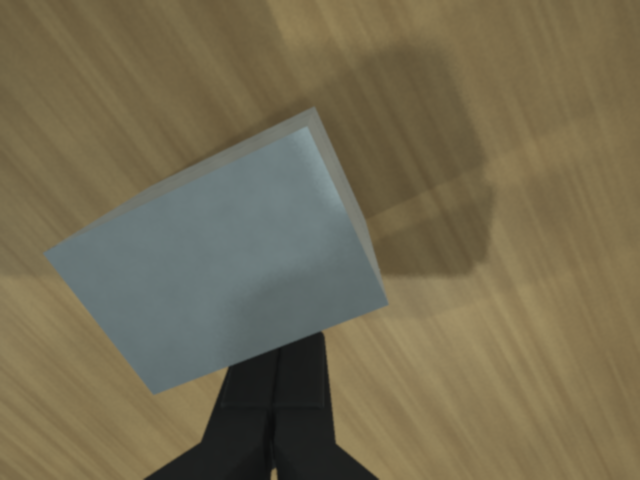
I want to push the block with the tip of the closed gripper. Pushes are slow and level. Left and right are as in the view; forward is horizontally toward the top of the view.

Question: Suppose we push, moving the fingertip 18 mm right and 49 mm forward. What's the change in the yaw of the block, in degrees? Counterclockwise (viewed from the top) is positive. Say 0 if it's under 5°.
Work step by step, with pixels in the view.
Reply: The push goes from (284, 362) to (366, 158).
In the view, it goes mostly up.
The center of mass is at (244, 232). Projected to the push's height, it's at (248, 223).
The push's line passes right of the center of mass.
Pushing up, right of the center of mass, turns it counterclockwise.
Answer: 36
